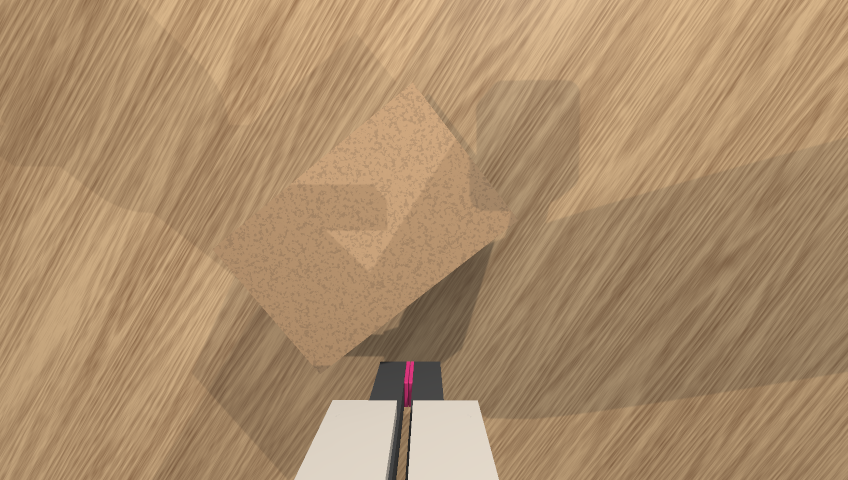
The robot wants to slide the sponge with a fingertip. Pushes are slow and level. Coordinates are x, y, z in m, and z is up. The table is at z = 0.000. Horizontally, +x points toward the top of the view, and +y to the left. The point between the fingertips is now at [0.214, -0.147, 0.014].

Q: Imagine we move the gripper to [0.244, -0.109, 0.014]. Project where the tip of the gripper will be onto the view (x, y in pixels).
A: [326, 307]

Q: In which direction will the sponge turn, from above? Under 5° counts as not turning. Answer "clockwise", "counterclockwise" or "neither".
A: clockwise

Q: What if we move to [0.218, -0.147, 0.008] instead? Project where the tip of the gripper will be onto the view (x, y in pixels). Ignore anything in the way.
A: [411, 355]
